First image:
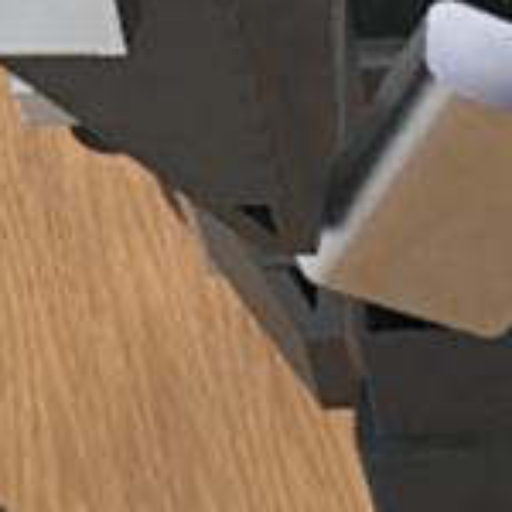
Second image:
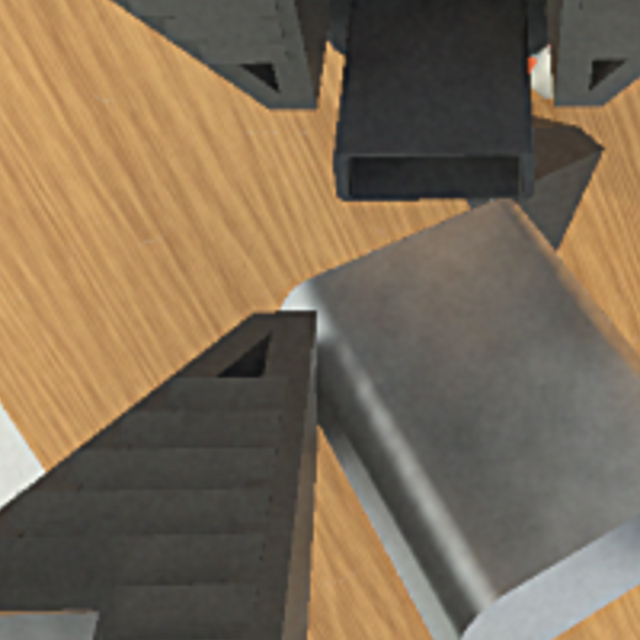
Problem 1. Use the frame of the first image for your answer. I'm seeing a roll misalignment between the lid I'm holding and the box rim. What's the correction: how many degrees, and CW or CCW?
4° CCW
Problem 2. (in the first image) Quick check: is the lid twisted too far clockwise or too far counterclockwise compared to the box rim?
clockwise
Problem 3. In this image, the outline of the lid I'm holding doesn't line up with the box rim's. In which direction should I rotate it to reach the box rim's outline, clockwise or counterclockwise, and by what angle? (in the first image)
Counterclockwise, 4°.
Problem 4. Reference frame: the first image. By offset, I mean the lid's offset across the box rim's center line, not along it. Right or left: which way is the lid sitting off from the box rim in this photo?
left
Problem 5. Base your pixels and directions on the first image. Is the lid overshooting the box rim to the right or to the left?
left
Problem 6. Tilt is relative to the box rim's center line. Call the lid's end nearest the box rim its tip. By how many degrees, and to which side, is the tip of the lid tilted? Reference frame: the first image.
31° to the left
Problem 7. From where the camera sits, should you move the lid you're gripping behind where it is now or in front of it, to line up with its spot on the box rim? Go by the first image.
Behind
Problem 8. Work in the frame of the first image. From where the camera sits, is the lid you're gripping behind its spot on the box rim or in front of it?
In front
